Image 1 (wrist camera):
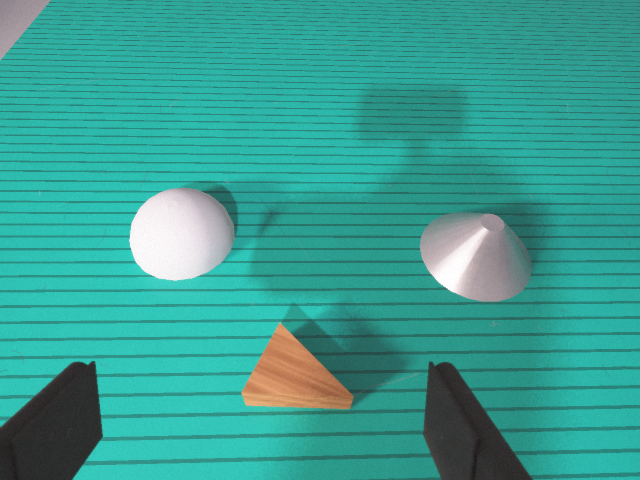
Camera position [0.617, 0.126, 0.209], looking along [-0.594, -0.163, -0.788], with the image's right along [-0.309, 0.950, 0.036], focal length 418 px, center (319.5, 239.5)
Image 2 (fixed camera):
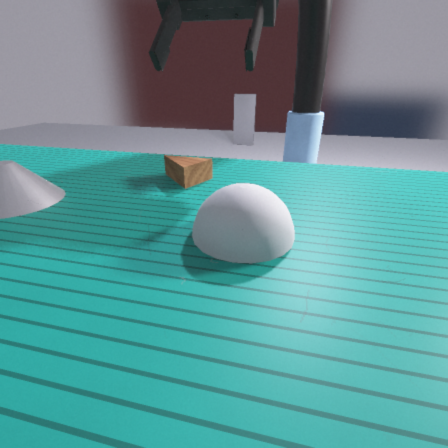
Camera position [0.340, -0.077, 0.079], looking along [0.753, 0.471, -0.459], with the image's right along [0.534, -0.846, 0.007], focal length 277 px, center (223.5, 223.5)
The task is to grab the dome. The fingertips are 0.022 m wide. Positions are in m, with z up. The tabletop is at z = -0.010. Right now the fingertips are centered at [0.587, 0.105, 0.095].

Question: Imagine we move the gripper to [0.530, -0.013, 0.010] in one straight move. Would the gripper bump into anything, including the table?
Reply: No

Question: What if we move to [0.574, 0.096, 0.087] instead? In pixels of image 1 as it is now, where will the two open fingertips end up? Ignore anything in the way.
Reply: [111, 356] and [397, 356]

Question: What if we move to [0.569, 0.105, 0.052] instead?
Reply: [175, 387] and [406, 387]

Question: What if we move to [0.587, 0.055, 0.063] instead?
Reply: [10, 380] and [262, 380]

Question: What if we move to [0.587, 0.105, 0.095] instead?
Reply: [100, 398] and [425, 397]
